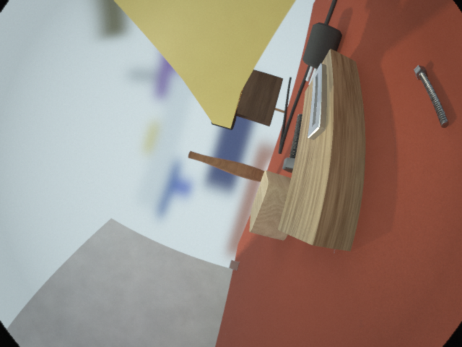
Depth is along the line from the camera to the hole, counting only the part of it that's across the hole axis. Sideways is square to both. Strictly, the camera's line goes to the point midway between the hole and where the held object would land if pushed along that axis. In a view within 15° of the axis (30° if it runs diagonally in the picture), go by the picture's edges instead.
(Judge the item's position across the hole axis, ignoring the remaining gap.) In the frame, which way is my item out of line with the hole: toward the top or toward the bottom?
bottom

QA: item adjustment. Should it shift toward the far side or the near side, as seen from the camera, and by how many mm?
Near side, 13.4 mm

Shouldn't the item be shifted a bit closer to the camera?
Yes

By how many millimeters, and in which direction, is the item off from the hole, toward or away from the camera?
13.4 mm away from the camera

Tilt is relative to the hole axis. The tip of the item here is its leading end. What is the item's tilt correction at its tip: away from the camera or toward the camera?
The tip needs 2° away from the camera.
